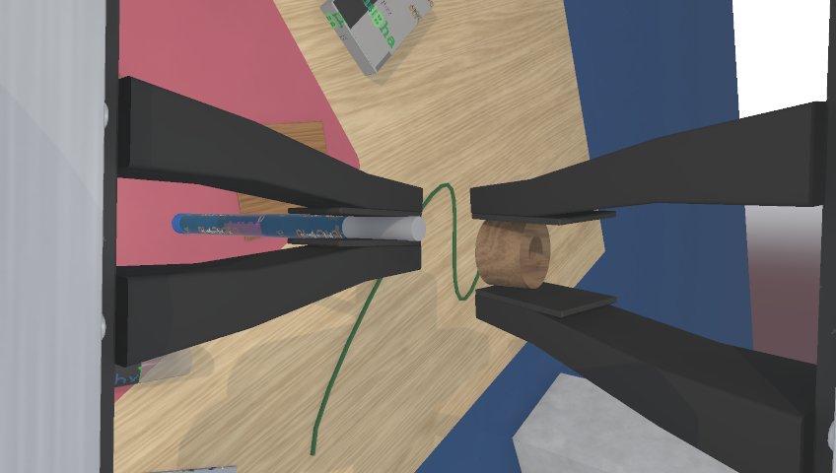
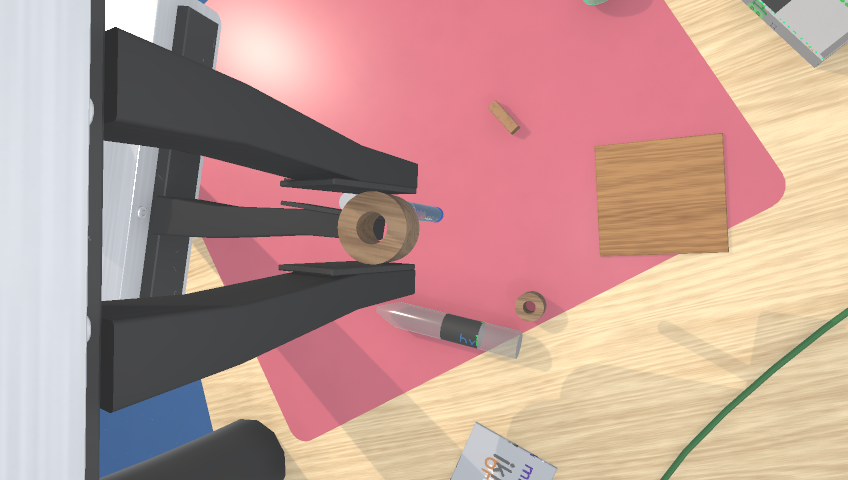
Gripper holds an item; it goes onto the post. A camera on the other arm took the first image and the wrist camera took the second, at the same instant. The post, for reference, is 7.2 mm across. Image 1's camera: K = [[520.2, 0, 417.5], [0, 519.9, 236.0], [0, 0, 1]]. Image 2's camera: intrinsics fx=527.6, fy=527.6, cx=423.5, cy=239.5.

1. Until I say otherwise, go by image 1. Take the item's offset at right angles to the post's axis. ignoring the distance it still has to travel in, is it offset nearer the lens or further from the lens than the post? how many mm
further from the lens, 20.2 mm

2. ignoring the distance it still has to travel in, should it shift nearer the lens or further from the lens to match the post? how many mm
nearer the lens, 20.2 mm

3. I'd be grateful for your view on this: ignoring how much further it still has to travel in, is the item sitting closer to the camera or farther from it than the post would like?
farther

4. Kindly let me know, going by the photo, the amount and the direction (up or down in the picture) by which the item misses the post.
Down, 5.6 mm

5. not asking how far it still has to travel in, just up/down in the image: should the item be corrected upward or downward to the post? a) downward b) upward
b

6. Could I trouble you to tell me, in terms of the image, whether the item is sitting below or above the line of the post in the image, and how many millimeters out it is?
Below, 5.6 mm
